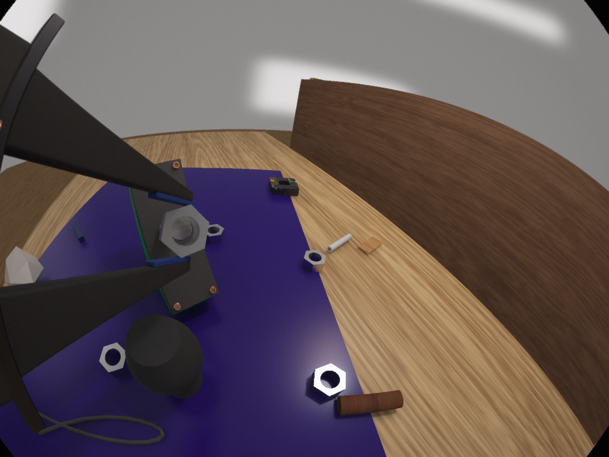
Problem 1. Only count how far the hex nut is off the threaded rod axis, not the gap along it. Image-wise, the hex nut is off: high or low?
Low

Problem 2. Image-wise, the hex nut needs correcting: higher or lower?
Higher

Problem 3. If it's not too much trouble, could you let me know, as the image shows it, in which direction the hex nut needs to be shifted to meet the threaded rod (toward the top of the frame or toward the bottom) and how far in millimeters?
Toward the top of the frame, 1.8 mm
